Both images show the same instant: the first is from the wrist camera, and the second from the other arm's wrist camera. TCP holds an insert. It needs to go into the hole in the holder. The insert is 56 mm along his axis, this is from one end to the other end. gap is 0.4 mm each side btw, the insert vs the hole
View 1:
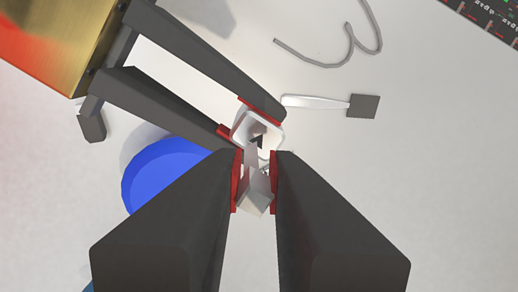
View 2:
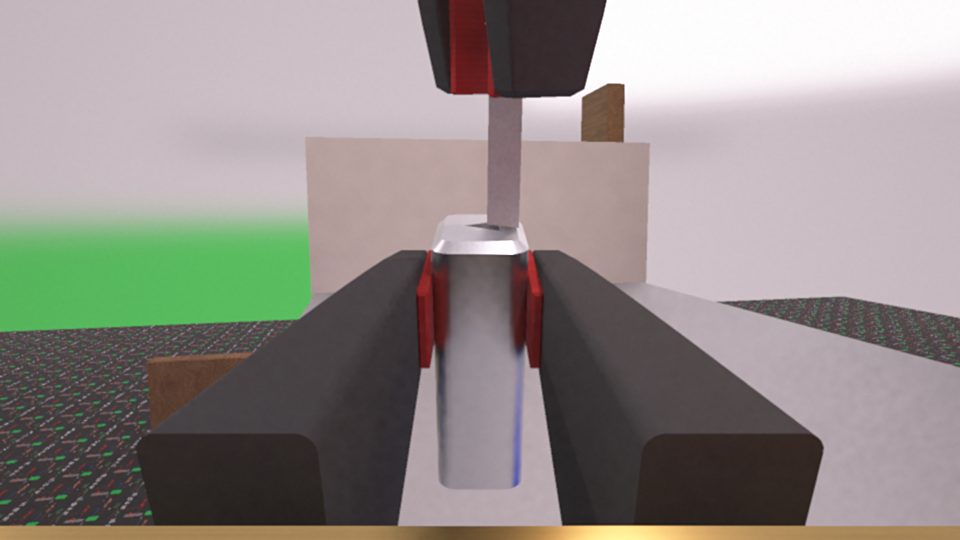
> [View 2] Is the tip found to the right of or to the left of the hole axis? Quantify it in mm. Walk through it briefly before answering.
Tip at [506, 224], hole at [487, 225]
Gap along the axis ≈ 0.3 mm
Pushed straight in, it lands at [506, 225]
Its miss has a component of 19.5 px to the right
Scale that way ≈ 4.72 px/mm
Offset = 19.5 / 4.72 = 4.1 mm
Answer: right, 4.1 mm

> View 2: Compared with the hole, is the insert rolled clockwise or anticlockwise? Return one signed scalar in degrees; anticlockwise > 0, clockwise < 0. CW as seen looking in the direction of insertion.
+3
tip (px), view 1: [252, 147]
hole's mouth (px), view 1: [257, 141]
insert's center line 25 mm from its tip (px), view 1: [253, 166]
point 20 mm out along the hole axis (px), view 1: [257, 154]
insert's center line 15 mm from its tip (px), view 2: [508, 152]
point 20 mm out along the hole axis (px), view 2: [487, 128]
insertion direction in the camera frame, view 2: [0.00, 0.95, 0.33]
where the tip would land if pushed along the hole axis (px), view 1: [252, 147]
